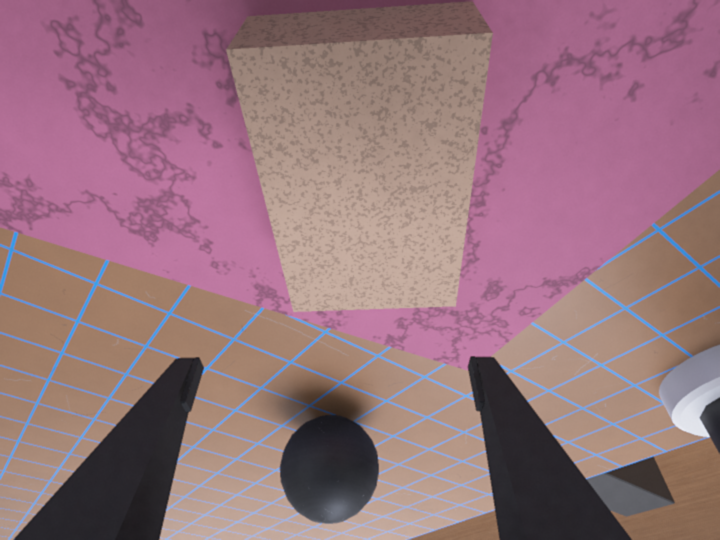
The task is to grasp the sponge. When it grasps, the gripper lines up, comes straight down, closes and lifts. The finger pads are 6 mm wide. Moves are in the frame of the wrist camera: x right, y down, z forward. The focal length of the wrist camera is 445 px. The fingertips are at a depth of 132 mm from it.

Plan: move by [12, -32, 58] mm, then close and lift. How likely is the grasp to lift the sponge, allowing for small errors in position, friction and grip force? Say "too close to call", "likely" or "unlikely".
likely
